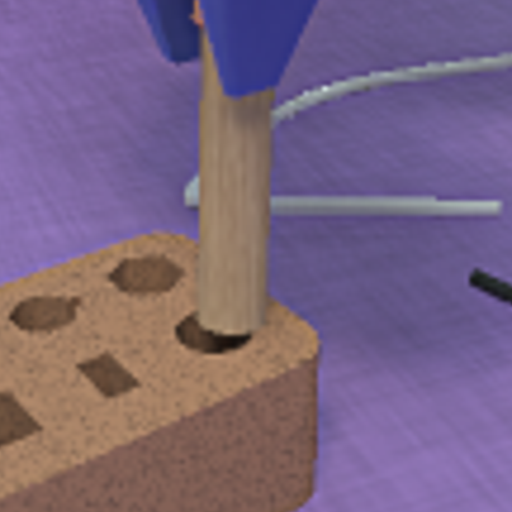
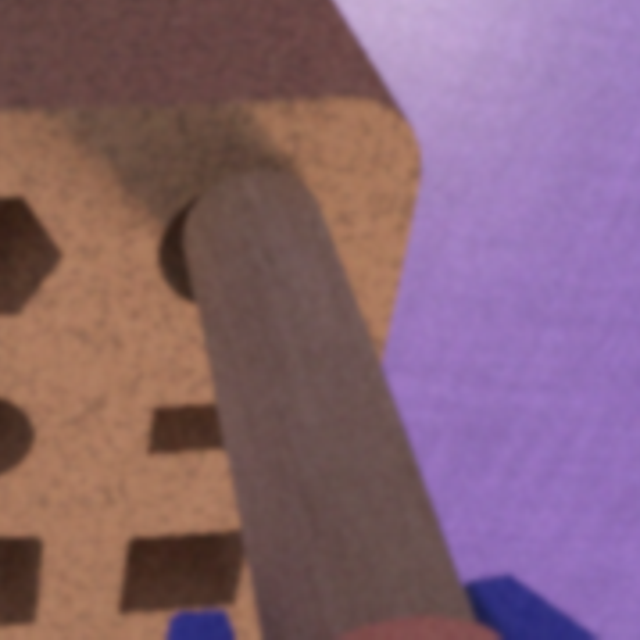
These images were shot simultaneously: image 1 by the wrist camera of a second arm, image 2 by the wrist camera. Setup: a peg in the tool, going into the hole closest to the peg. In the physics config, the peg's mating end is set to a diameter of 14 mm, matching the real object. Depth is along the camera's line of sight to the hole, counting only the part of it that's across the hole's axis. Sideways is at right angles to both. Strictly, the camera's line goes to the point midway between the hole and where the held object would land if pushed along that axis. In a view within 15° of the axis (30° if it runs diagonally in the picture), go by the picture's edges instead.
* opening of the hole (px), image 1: x=214, y=330
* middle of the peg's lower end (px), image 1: x=231, y=318
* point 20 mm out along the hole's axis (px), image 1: x=213, y=244
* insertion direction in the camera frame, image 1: [0.01, 0.90, 0.44]
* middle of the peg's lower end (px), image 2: x=254, y=232
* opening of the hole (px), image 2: x=235, y=247
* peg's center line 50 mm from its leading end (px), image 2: x=354, y=585
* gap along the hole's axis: 2 mm
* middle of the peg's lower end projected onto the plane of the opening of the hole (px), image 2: x=249, y=219
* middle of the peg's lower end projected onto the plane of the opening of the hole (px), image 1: x=231, y=327
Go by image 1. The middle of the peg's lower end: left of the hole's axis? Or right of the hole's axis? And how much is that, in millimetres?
right, 3 mm
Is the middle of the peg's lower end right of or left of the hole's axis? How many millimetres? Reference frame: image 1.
right, 3 mm
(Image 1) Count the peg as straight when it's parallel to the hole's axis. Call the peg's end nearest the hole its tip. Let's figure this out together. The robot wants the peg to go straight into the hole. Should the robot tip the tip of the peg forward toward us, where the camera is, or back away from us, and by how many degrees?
Back away from us, 7 degrees.
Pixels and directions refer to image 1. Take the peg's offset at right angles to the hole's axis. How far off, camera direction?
1 mm too far from the camera.
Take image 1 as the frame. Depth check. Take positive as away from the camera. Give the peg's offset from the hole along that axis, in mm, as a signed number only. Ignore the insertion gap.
+1
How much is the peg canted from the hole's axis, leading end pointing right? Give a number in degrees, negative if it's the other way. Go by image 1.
-2
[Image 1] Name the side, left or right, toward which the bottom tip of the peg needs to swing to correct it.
right
